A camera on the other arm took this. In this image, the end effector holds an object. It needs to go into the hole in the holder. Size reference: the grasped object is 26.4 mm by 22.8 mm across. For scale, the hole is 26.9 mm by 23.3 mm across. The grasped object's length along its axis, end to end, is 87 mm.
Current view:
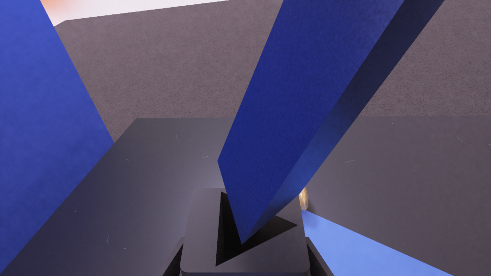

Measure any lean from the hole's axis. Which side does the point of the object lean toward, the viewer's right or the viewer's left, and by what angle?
The viewer's left, 18°

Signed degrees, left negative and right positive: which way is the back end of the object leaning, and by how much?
+18°

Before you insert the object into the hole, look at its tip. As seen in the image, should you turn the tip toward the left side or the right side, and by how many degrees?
The right side, 18 degrees

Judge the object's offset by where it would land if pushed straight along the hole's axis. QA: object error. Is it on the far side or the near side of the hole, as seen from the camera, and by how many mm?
Far side, 1.6 mm

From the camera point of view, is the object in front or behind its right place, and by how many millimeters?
Behind, 1.6 mm

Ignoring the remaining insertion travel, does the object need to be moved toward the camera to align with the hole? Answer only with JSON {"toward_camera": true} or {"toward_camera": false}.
{"toward_camera": true}

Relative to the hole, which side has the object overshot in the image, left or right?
Right

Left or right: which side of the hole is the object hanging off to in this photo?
right

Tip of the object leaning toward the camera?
No

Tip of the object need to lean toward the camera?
Yes

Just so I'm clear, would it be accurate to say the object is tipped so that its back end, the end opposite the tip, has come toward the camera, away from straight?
Yes

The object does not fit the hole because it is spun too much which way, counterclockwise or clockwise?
counterclockwise
